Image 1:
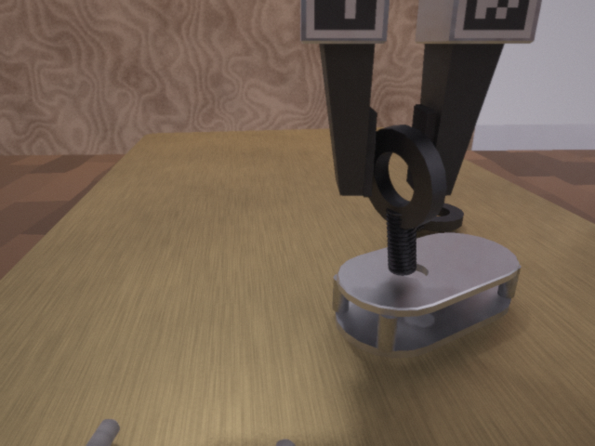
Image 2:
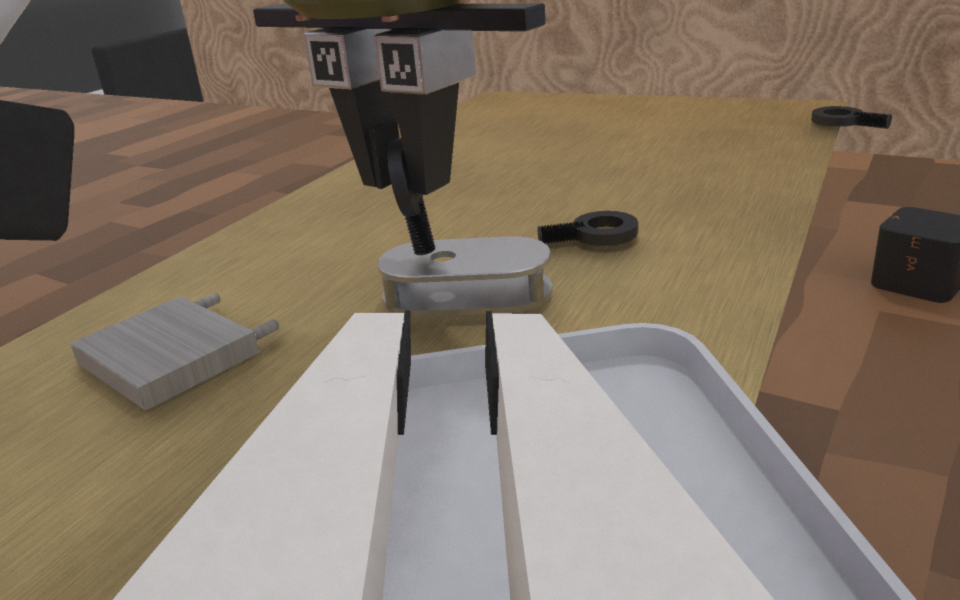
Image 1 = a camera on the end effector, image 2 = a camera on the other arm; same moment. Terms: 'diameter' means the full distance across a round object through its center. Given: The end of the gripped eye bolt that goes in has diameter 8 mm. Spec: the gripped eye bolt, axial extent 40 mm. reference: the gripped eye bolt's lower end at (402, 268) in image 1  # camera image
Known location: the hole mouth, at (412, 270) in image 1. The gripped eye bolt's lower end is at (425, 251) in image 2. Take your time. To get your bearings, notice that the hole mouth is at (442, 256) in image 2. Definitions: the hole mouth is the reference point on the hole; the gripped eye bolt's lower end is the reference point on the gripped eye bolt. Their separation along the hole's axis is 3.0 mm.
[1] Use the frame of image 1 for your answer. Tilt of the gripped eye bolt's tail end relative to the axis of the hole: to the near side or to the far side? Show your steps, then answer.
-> If it were straight, the gripped eye bolt would be seen about 62° from end-on
It's seen about 57° from end-on
Its tail end leans 62 - 57 = 5° to the near side, so its leading end points to the far side
Answer: Near side
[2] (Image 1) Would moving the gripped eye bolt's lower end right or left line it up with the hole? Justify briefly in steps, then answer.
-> Leading end at (402, 268), hole at (412, 270)
Gap along the axis ≈ 3.0 mm
Pushed straight in, it lands at (401, 277)
Its miss has a component of 10.2 px left
Scale that way ≈ 3.61 px/mm
Offset = 10.2 / 3.61 = 2.8 mm
Answer: Right
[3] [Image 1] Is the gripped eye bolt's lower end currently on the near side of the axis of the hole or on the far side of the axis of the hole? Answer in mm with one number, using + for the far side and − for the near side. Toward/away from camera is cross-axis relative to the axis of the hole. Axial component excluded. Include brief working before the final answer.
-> Image 1: leading end at (402, 268), hole at (412, 270)
Image 2: leading end at (425, 251), hole at (442, 256)
Let g be the gap along the axis, d the offset away from image 1's camera, and s the offset to the right in image 1
s ≈ -2.8 mm
In image 1 it looks 0.1 mm out along the axis: 0.88 g + 0.47 d + 0.01 s = 0.1
In image 2 it looks -5.9 mm across the axis (right is positive): 0.82 d + 0.57 s = -5.9
Solving: g = 2.9 mm, d = -5.2 mm
Answer: -5.2
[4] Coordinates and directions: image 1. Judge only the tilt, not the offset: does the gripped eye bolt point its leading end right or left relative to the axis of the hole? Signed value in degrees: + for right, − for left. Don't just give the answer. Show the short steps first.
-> Leading end at (402, 268)
30 mm back along its center line: (400, 166)
If it were straight, that would be at (413, 164)
The difference has a component of 12.5 px left
At about 4.1 px/mm, that's 12.5 / 4.1 = 3.0 mm
Its tail end leans asin(3.0 / 30) = 6° that way, so its leading end points right
Answer: 6
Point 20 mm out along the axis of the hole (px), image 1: (419, 206)
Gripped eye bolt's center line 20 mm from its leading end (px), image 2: (411, 197)
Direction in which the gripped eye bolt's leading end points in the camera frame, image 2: [0.21, 0.89, 0.41]
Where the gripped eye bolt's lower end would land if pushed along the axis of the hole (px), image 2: (426, 258)
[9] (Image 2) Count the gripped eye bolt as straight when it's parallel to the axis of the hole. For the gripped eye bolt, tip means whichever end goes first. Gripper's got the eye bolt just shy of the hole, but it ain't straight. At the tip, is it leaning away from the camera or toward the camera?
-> Toward
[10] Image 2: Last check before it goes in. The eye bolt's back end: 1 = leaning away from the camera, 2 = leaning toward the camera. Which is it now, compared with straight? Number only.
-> 1
